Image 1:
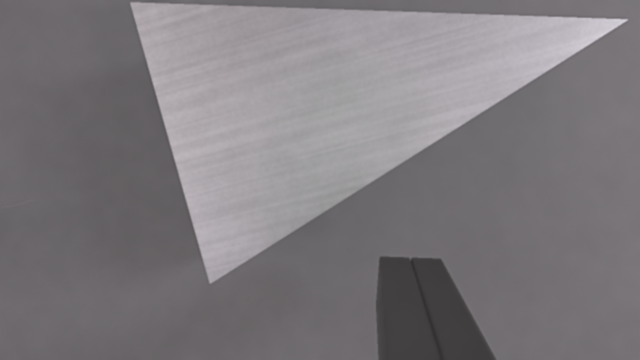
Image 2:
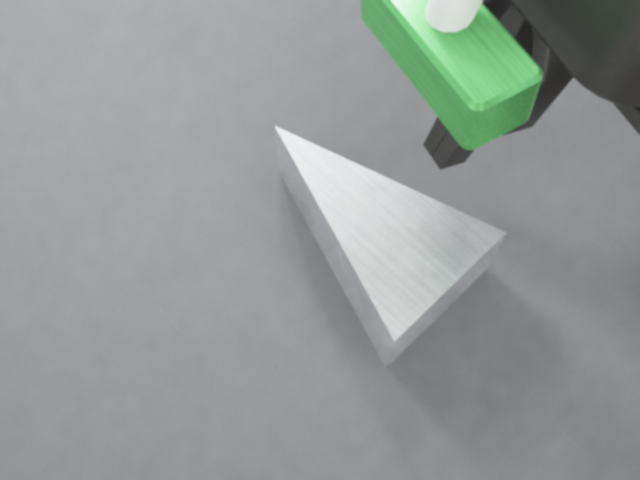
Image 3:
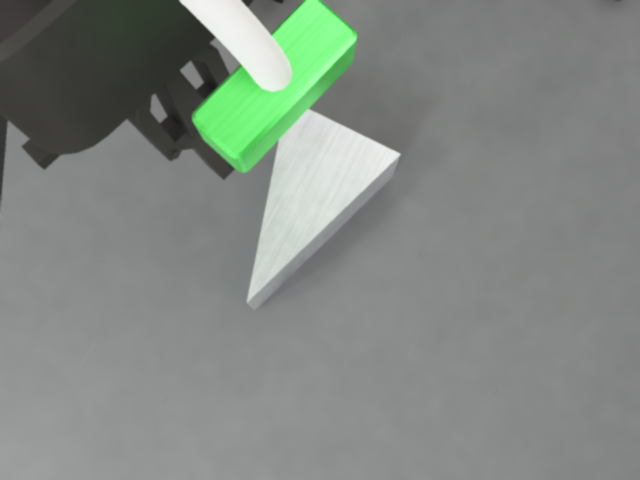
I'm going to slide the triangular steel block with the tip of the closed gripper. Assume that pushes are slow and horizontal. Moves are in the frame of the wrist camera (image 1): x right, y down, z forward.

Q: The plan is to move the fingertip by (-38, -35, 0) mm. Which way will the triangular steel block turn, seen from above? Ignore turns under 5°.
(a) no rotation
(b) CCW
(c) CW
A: c
